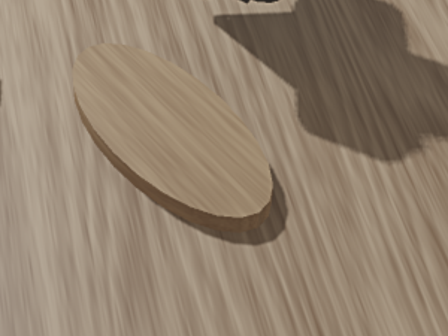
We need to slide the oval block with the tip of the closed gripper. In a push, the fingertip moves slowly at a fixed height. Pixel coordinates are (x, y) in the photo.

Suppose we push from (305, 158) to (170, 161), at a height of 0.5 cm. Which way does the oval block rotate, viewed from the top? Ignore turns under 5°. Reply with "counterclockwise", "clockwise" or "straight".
clockwise
